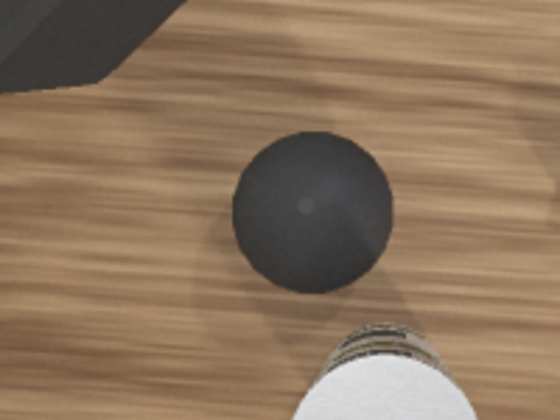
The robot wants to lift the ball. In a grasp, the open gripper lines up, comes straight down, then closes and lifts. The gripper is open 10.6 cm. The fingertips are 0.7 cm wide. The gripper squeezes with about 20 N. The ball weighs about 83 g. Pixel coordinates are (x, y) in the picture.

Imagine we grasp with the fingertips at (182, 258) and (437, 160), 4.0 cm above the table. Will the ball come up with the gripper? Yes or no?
Yes
